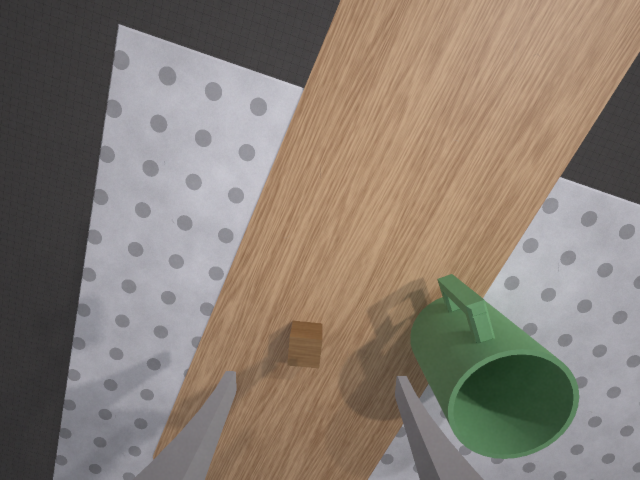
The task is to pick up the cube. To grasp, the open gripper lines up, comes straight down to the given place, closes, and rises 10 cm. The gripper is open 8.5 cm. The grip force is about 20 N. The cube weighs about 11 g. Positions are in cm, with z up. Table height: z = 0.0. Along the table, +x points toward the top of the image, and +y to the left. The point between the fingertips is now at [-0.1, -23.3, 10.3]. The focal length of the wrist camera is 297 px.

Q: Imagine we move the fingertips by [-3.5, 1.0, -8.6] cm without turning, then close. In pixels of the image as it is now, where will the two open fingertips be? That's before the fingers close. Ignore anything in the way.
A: [255, 346] and [356, 348]

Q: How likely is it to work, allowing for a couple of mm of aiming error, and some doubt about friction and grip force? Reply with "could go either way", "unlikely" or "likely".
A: likely
